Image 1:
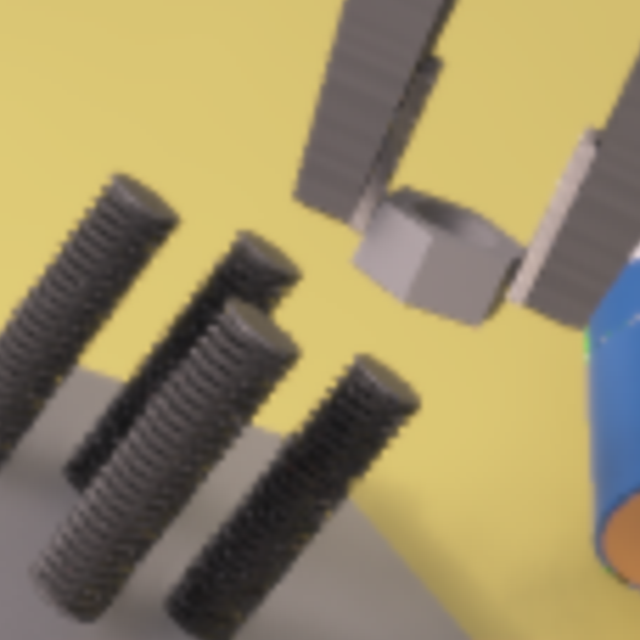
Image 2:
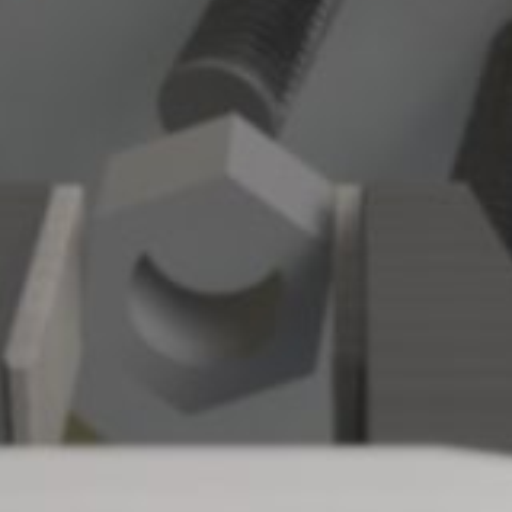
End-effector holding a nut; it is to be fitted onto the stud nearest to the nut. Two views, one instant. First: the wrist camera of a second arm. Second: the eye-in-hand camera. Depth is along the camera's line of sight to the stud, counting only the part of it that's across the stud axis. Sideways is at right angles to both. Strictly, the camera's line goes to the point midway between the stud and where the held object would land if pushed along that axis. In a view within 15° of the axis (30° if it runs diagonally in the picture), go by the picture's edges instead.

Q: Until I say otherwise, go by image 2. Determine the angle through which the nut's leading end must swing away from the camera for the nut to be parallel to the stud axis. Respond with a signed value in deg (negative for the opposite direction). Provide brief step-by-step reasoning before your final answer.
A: Leading end at (215, 227)
10 mm back along its center line: (201, 333)
If it were straight, that would be at (156, 349)
The difference has a component of 30.3 px toward the camera
At about 14.53 px/mm, that's 30.3 / 14.53 = 2.1 mm
Its rear end leans asin(2.1 / 10) = 12° that way, so its leading end points away from the camera
Answer: -12
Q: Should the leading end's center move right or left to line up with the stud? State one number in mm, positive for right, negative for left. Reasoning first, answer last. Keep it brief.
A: Leading end at (215, 227), stud at (215, 118)
Gap along the axis ≈ 8.1 mm
Pushed straight on, it lands at (256, 143)
Its miss has a component of 47.3 px right
Scale that way ≈ 16.58 px/mm
Offset = 47.3 / 16.58 = 2.9 mm
Answer: -2.9
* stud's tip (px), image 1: (390, 378)
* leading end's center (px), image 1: (425, 289)
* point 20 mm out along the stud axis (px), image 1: (529, 206)
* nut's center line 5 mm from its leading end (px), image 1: (447, 240)
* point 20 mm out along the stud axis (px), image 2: (96, 345)
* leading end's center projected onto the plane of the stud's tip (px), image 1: (369, 358)
